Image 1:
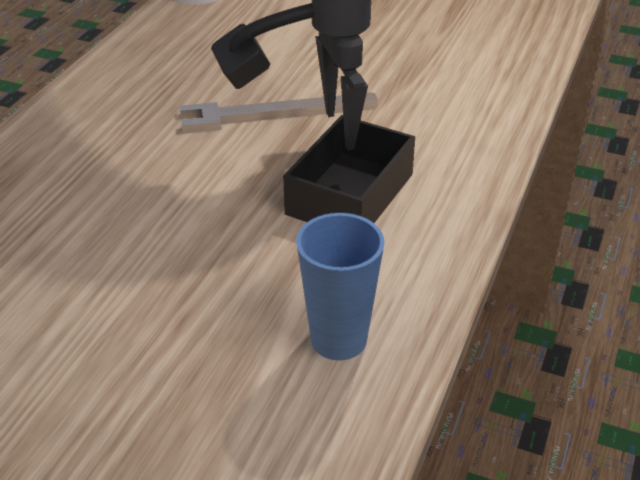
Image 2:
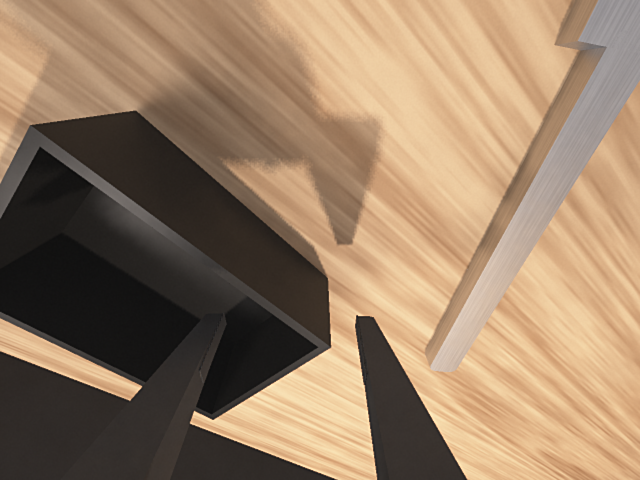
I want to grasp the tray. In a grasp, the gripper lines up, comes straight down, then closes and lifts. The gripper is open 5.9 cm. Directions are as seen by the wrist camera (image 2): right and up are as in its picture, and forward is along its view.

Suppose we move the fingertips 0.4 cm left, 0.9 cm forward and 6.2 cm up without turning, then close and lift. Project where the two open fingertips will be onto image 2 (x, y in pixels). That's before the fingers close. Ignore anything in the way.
[222, 185] and [344, 188]

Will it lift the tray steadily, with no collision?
No
